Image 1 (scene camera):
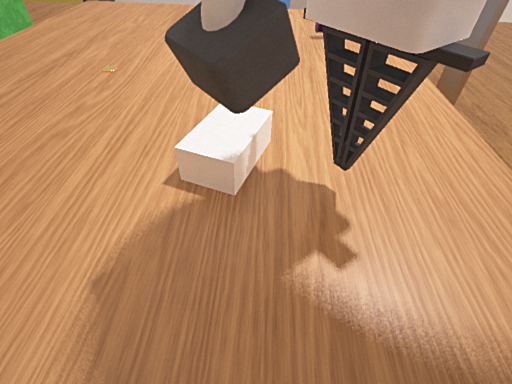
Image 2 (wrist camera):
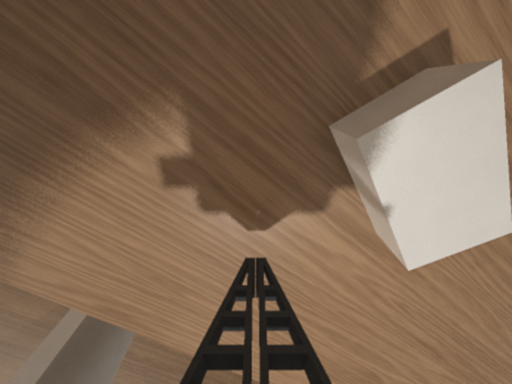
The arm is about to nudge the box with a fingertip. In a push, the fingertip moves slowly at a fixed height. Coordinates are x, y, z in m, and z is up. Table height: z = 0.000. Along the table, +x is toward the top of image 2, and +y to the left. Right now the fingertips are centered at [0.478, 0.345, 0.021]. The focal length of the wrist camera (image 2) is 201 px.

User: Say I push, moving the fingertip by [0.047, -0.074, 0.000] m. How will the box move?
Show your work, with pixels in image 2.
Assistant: The push goes from [255, 260] to [411, 186].
In image 2, it goes mostly right.
The center of mass is at [416, 176]. Projected to the push's height, it's at [425, 181].
The push's line passes through the center of mass.
Pushing right, through the center of mass, slides it with almost no turn.
Answer: It slides along with almost no turn.
